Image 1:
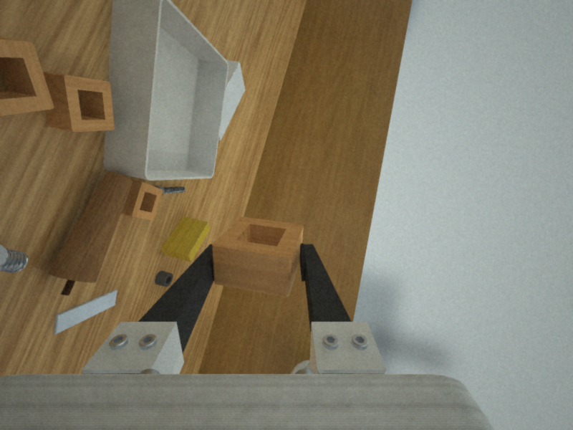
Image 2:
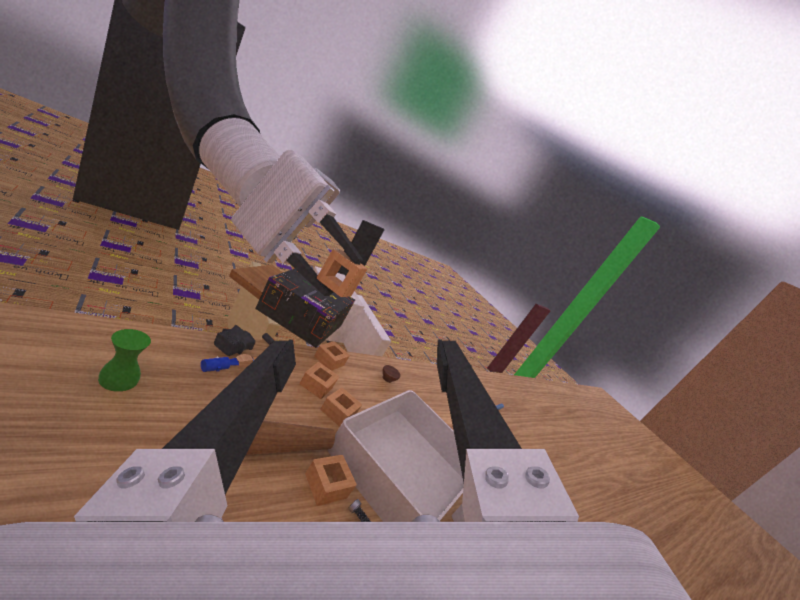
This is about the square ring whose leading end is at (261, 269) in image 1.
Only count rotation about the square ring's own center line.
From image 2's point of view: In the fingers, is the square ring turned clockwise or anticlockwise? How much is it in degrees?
anticlockwise, 12°

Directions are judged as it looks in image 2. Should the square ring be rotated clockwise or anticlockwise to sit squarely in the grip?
clockwise

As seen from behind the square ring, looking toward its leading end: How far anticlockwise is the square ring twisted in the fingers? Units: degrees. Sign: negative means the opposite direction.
-12
